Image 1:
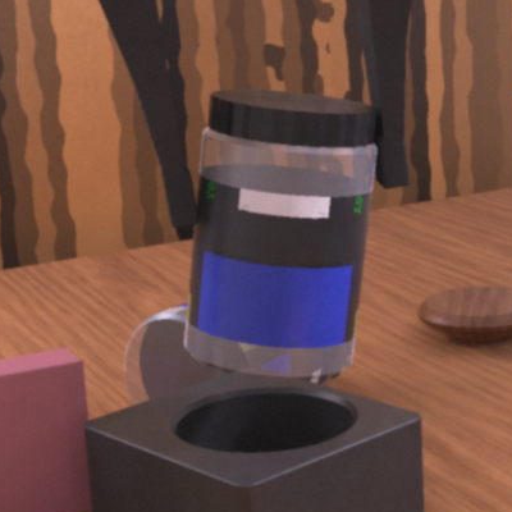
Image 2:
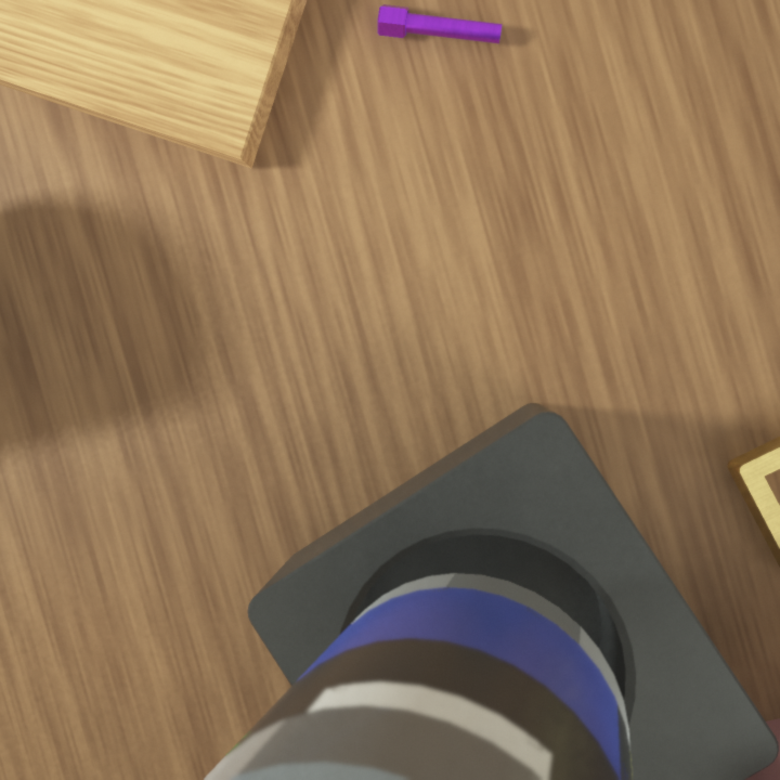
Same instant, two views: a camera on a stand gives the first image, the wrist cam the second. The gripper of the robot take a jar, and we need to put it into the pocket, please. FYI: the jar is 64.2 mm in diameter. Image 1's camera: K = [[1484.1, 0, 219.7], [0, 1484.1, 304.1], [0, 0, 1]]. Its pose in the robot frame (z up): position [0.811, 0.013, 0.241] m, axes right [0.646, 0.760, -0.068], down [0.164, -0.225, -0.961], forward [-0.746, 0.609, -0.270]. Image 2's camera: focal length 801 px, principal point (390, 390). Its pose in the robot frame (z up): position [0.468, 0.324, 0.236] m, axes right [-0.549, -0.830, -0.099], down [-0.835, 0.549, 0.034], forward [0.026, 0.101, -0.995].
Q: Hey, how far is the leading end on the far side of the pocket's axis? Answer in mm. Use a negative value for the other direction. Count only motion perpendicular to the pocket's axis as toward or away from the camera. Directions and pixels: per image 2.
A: -0.1
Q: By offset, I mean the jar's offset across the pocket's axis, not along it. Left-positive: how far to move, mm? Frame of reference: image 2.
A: -2.9 mm
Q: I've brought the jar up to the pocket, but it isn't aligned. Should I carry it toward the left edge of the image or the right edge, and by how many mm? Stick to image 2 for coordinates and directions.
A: The right edge, 2.9 mm
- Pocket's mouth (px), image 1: (264, 418)
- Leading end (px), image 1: (267, 356)
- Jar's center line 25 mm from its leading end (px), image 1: (274, 292)
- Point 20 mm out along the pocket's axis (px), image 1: (260, 368)
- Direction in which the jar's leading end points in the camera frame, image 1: [-0.09, 0.96, 0.25]
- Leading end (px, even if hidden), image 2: (470, 721)
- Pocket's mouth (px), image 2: (482, 676)
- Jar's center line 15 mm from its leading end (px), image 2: (458, 755)
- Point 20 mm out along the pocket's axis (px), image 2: (484, 712)
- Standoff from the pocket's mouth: 24.8 mm
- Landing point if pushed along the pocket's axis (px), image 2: (470, 676)
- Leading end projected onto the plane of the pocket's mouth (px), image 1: (271, 417)
